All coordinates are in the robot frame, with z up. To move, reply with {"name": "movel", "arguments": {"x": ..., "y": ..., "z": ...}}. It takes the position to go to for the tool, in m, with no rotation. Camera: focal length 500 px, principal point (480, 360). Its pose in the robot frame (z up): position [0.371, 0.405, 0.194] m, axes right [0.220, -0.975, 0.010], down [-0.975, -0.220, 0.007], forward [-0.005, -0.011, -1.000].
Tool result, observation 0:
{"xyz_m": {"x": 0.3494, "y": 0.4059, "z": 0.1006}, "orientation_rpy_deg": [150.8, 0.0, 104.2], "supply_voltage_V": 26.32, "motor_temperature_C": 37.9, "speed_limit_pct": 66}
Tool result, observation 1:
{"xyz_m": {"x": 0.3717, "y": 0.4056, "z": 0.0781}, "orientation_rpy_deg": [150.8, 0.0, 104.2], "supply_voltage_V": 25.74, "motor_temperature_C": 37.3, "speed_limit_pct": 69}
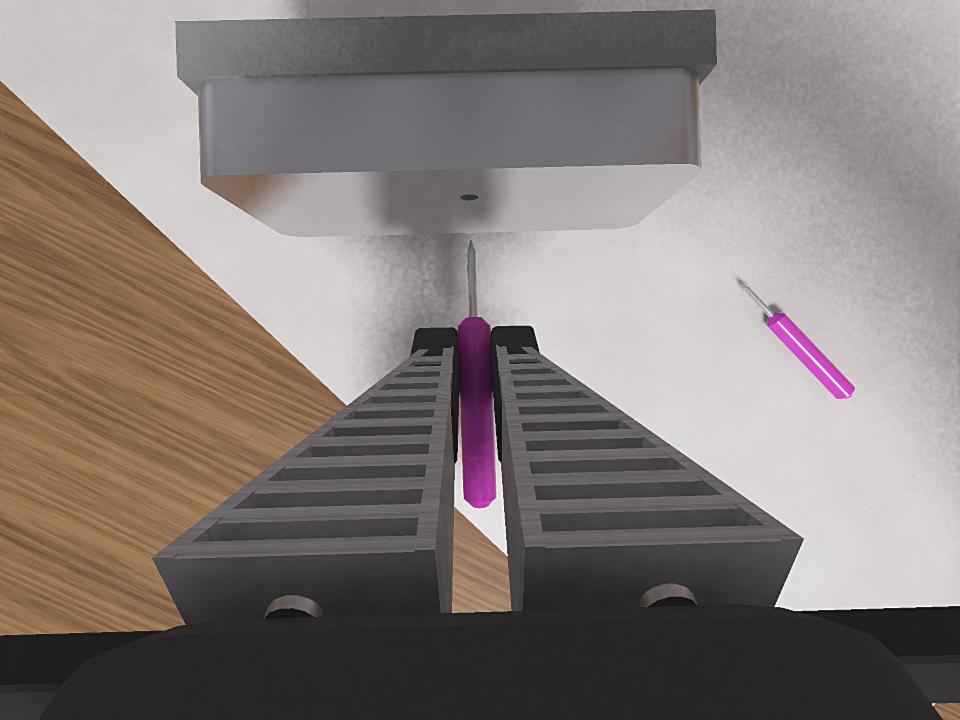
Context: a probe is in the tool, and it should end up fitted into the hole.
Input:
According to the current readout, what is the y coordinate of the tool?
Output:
0.4056 m

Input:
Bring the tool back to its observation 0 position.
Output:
{"name": "movel", "arguments": {"x": 0.3494, "y": 0.4059, "z": 0.1006}}
